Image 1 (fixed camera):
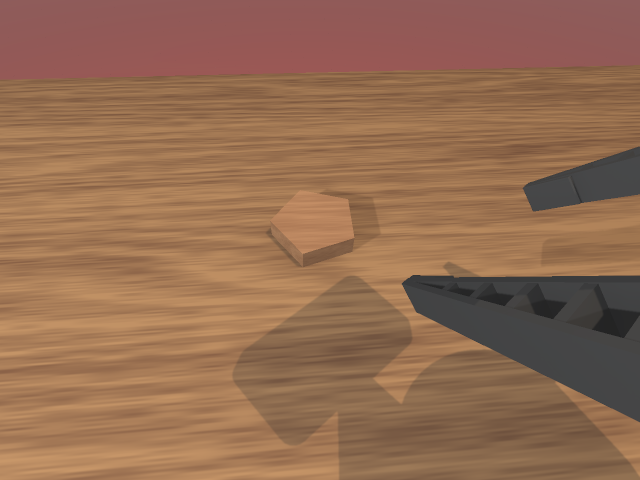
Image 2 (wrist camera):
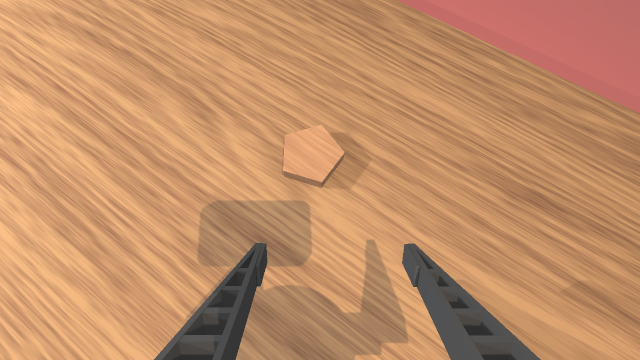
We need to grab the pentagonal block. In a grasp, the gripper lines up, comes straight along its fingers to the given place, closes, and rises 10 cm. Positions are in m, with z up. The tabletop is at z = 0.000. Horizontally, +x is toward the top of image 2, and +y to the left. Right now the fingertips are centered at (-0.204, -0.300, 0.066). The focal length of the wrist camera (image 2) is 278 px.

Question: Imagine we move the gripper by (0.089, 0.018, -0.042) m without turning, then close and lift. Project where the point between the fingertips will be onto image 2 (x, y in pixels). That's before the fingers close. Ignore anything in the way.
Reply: (306, 144)

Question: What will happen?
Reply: The fingers miss it, and close on air.

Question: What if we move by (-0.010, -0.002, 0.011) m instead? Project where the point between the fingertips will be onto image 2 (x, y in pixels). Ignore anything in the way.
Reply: (340, 272)

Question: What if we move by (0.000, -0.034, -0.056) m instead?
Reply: (376, 261)

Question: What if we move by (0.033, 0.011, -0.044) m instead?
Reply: (315, 213)

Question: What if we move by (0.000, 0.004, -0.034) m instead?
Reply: (326, 258)
